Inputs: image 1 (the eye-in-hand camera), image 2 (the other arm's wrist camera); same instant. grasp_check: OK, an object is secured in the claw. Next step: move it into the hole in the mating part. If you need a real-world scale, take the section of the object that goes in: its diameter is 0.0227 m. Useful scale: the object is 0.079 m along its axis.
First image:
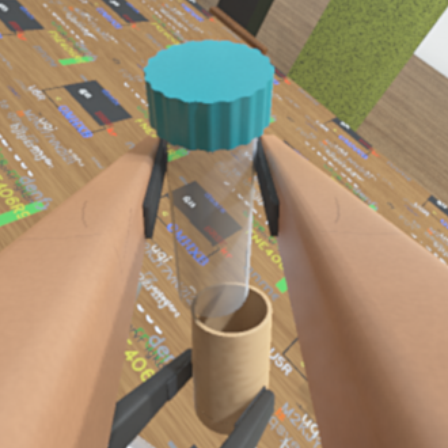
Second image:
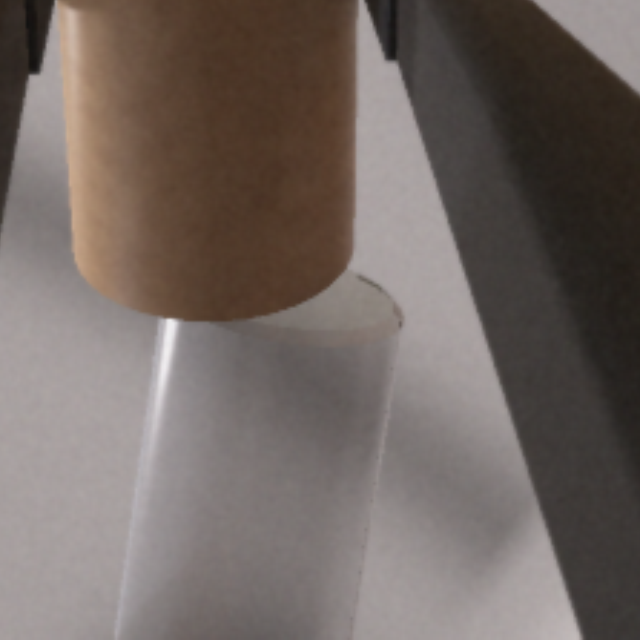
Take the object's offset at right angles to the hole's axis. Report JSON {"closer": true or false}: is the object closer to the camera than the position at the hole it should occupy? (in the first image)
{"closer": false}
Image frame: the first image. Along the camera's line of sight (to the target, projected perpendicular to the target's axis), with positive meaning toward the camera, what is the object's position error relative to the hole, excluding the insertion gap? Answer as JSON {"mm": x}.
{"mm": -3}
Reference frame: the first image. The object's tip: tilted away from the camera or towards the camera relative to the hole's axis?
away
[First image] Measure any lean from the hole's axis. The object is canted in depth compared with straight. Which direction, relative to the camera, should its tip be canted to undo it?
Toward the camera
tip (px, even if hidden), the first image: (212, 288)
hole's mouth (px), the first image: (231, 307)
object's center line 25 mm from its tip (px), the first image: (211, 236)
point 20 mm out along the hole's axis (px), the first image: (231, 254)
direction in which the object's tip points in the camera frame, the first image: [0.01, 0.77, 0.64]
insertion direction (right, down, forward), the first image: [0.01, 0.92, 0.39]
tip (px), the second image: (285, 287)
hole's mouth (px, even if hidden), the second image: (214, 239)
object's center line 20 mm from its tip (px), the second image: (255, 488)
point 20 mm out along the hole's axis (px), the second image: (218, 416)
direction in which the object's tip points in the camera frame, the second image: [0.14, -0.98, -0.11]
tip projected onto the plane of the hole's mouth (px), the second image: (285, 241)
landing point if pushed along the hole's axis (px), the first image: (213, 300)
